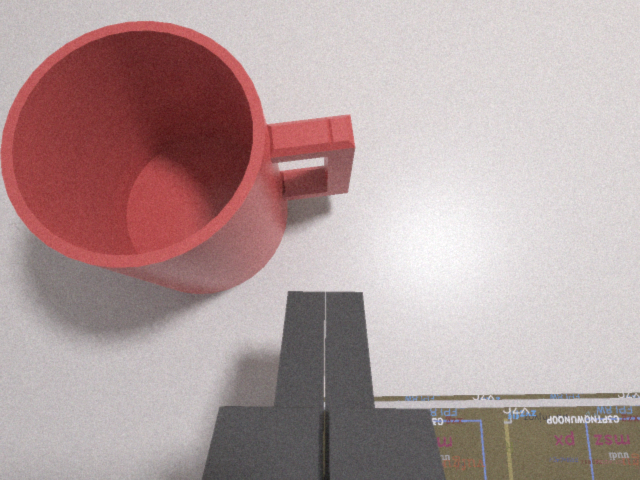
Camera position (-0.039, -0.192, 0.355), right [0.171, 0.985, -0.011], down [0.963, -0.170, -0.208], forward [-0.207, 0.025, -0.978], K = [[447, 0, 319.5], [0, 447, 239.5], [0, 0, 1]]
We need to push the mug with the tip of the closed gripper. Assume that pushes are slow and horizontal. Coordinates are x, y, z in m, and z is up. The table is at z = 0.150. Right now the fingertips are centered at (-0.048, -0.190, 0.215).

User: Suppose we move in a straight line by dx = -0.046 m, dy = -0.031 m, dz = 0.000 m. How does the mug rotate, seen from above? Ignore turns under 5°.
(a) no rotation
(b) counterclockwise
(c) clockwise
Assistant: a
